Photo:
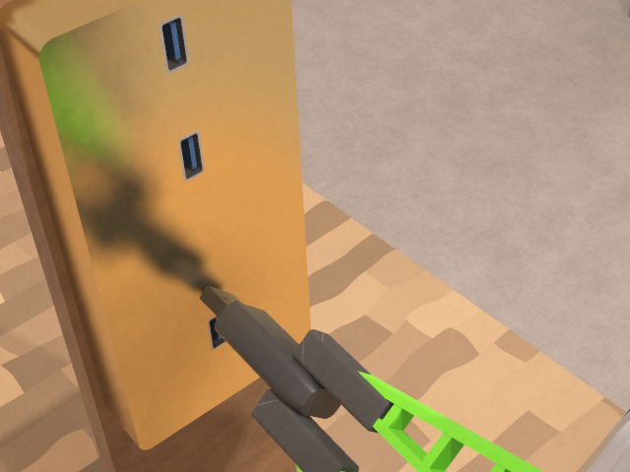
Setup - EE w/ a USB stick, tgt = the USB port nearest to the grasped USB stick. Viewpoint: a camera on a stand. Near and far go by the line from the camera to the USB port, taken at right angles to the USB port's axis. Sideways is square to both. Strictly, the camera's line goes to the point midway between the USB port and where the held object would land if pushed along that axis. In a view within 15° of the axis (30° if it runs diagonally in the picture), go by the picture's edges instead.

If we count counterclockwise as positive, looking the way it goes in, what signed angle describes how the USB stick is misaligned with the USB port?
42°
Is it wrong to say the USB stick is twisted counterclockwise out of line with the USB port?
No
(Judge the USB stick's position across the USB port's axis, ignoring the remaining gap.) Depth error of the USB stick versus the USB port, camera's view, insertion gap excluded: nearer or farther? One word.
nearer
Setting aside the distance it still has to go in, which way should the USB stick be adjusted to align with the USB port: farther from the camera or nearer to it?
Farther
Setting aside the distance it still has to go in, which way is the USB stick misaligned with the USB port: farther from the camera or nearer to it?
Nearer
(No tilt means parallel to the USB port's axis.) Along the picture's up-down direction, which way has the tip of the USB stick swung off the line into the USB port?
Upward
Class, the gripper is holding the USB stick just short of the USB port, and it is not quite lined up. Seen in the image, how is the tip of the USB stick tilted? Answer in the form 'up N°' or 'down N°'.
up 2°
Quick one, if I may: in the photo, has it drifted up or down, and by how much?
Up, 7 mm
